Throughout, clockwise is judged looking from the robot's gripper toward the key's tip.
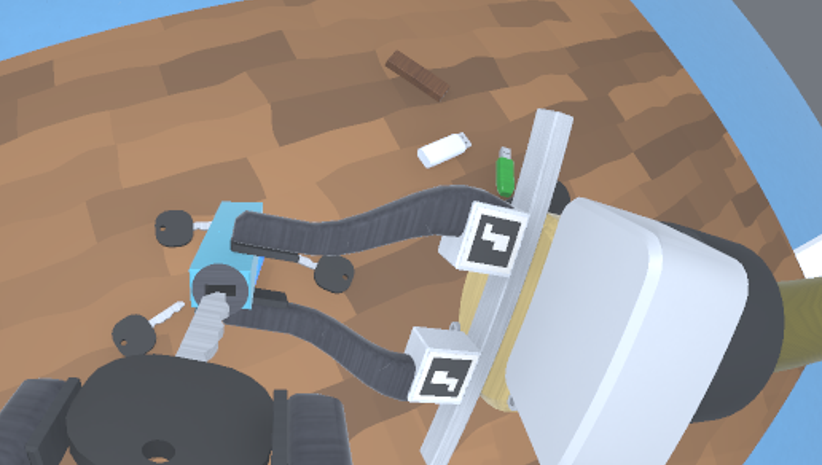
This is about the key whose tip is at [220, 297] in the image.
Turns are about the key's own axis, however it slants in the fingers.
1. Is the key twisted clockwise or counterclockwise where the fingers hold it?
Clockwise
